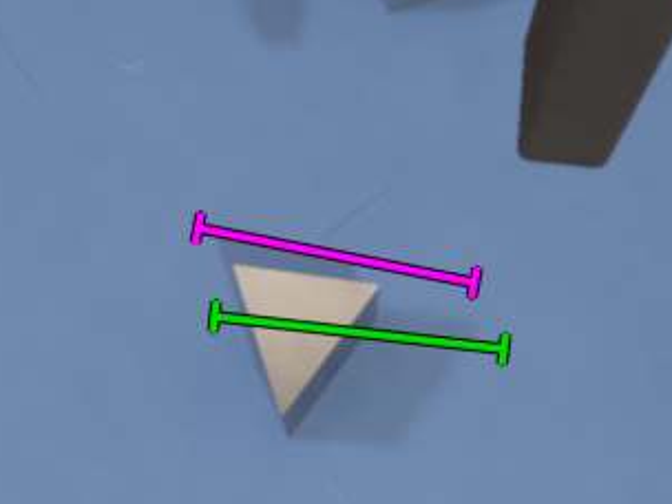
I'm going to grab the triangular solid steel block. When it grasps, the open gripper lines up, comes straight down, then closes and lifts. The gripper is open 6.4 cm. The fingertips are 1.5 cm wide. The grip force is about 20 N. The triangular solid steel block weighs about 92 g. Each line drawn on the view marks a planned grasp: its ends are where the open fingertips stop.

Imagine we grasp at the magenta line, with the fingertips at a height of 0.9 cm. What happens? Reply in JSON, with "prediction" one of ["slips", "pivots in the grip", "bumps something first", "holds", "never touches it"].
{"prediction": "never touches it"}
